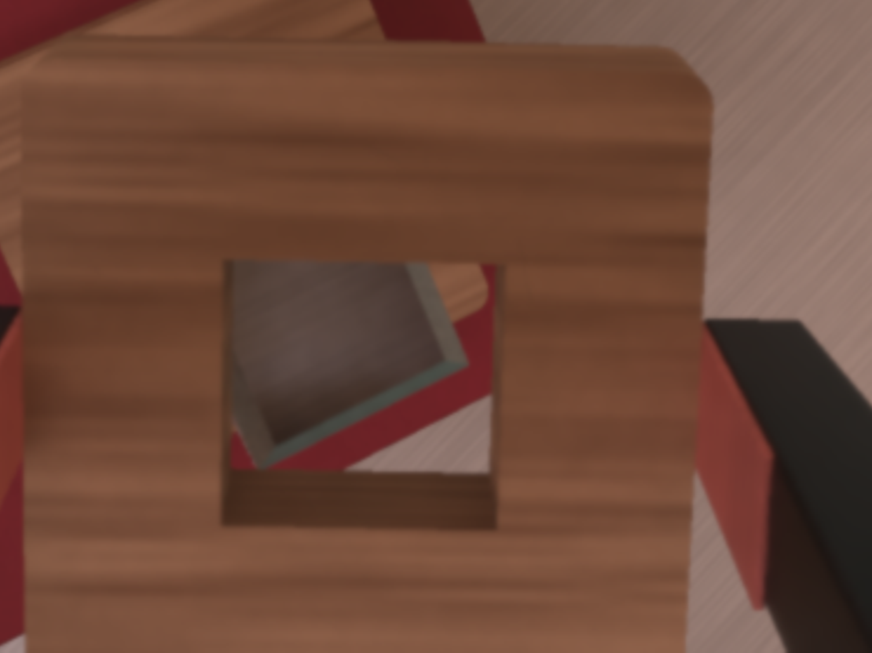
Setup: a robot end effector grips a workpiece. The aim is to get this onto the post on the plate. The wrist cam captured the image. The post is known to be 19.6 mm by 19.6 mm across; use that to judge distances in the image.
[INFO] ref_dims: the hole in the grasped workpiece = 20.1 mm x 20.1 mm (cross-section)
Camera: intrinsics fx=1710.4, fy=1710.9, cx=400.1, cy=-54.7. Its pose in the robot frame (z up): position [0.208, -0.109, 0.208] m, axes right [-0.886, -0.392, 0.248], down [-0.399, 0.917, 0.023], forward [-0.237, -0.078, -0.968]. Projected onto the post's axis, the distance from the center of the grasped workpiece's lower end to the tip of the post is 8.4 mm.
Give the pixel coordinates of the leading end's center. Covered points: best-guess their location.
(362, 347)
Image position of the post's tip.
(325, 318)
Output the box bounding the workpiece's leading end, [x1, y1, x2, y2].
[46, 32, 691, 644]
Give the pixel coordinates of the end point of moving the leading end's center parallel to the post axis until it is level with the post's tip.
(339, 321)
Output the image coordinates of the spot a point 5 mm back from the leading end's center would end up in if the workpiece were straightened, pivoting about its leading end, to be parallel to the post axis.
(378, 364)
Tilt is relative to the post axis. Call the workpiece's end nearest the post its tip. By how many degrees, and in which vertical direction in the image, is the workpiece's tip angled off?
7° up
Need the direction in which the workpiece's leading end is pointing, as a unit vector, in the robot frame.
[-0.16, -0.20, -0.96]
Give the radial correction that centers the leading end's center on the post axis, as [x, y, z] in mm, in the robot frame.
[1.2, 0.1, 0.0]
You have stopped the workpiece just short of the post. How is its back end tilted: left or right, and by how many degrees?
Left, 13°
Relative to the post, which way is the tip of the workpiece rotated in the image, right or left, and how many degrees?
Right, 13 degrees
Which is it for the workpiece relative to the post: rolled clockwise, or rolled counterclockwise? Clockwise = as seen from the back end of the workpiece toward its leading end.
clockwise
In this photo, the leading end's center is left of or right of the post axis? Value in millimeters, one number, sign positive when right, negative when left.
1.2
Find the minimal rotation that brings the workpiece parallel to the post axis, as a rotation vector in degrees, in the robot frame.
[12, -10, 0]
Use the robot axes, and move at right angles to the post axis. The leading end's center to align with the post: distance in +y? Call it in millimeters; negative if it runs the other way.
0.1
